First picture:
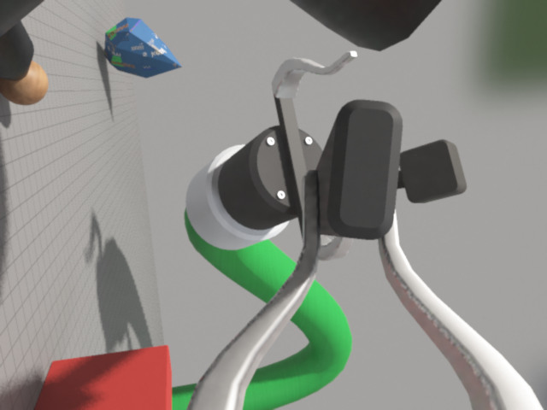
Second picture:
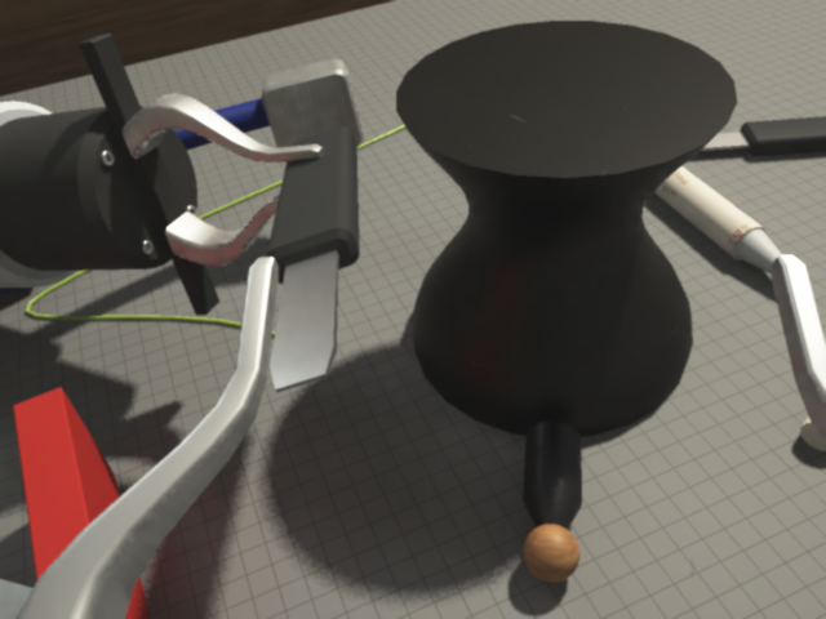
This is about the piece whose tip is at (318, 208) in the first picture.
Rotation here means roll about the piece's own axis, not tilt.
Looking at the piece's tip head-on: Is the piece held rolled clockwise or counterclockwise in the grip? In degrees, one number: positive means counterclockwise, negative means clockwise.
6.0
